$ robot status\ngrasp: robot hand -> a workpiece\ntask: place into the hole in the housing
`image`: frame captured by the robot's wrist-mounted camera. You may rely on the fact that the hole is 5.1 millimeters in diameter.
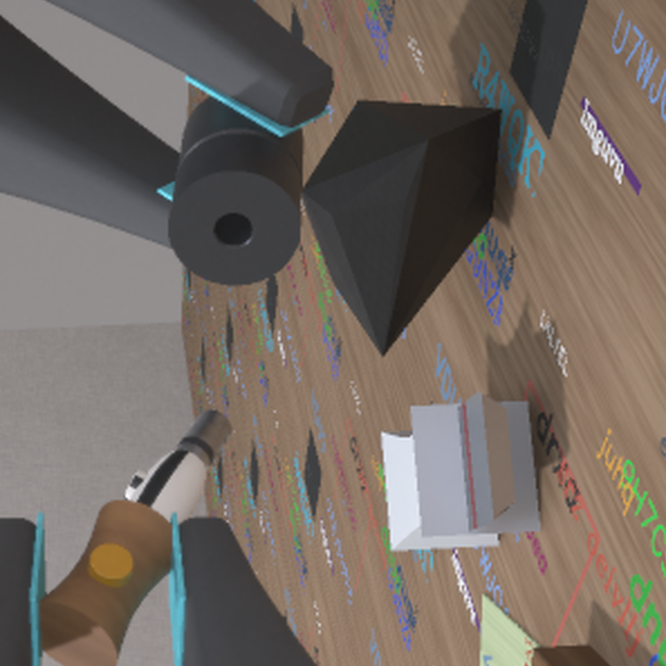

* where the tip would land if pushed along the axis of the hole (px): [227, 305]
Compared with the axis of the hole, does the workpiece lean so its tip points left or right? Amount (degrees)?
20 degrees right
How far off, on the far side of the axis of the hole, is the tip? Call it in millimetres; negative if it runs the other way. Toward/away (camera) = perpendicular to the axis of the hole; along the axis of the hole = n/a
12.3
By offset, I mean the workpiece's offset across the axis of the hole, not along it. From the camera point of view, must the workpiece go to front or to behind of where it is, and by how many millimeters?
To front, 12.3 mm
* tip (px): [215, 424]
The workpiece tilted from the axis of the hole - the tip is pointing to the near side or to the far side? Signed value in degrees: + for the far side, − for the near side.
0
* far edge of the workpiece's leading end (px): [213, 437]
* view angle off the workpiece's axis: 46 degrees
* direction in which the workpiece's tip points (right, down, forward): [0.46, -0.65, 0.61]
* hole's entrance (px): [233, 230]
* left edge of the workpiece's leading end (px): [198, 418]
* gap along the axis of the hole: 25.2 mm
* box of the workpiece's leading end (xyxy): [198, 408, 232, 439]
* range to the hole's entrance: 16.4 cm
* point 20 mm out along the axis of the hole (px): [224, 321]
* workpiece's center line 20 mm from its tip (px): [146, 526]
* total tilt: 20 degrees
